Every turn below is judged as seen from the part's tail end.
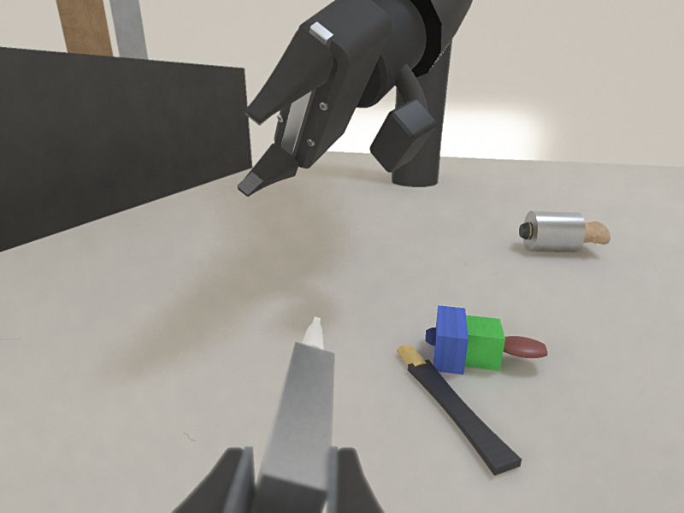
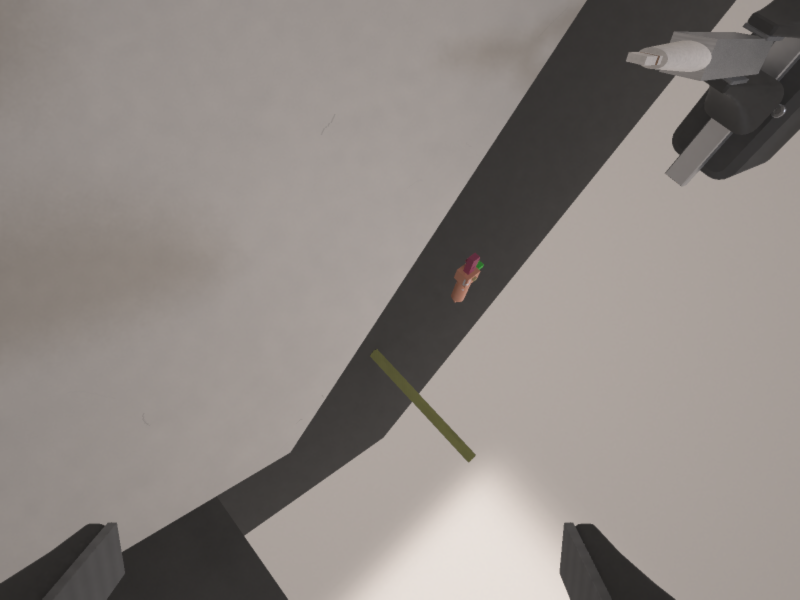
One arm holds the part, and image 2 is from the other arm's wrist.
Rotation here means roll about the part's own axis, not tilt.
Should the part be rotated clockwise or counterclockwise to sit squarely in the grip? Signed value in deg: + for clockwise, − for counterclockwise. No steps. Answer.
-17.6
